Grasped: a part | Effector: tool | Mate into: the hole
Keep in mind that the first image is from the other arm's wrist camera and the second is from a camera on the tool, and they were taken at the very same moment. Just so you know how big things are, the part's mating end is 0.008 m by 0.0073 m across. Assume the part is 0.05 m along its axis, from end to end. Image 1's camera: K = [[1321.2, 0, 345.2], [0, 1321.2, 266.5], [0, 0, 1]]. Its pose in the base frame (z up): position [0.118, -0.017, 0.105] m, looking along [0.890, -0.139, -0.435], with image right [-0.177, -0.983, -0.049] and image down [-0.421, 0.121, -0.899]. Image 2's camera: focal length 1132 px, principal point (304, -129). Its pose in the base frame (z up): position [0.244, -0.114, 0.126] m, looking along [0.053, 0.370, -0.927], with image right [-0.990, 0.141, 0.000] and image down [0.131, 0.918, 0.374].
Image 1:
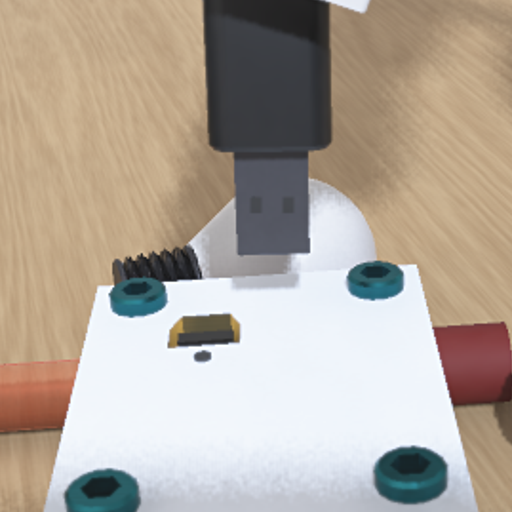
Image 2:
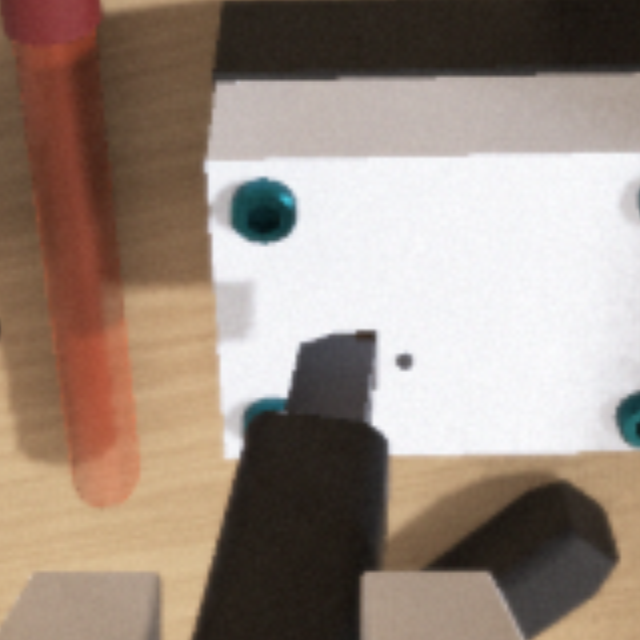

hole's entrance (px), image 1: (204, 329)
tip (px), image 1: (274, 246)
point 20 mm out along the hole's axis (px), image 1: (187, 167)
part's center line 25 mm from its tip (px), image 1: (267, 22)
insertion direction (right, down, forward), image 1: [0.05, 0.90, 0.44]
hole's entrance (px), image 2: (343, 361)
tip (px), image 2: (337, 368)
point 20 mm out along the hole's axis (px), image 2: (350, 533)
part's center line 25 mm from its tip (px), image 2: (293, 613)
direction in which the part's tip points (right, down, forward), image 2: [0.16, -0.33, 0.93]
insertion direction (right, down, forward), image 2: [0.00, -0.37, 0.93]
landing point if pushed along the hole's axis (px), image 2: (334, 296)
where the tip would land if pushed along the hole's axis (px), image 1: (280, 321)
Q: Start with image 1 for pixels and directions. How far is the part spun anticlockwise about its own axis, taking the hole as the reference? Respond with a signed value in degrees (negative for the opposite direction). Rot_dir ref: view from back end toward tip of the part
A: -1
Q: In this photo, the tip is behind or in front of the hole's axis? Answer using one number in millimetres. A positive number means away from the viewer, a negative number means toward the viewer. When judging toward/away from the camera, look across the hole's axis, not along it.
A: 0.4
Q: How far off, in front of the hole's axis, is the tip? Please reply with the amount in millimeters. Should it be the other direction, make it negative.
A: -0.4
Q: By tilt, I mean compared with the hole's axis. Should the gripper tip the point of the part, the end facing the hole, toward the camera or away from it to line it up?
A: Away from it
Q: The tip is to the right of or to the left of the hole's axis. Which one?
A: right
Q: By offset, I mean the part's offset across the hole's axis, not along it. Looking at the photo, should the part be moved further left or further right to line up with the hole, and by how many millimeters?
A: Further left, 8.7 mm
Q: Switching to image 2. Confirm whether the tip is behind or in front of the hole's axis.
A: in front
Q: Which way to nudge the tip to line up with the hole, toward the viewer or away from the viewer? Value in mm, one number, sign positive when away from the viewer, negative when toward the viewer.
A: 8.7
